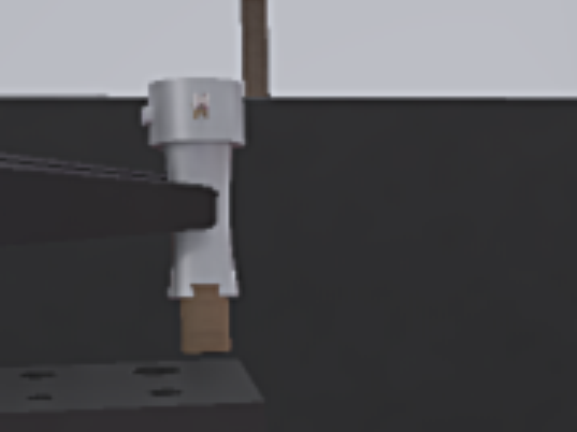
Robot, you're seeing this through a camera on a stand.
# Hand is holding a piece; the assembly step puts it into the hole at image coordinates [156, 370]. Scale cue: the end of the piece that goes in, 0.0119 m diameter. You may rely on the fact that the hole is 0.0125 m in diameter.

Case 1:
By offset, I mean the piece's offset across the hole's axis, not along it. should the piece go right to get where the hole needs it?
no
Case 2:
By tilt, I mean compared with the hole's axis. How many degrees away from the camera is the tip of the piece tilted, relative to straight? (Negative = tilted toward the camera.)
-11°
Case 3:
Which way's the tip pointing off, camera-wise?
Toward the camera.
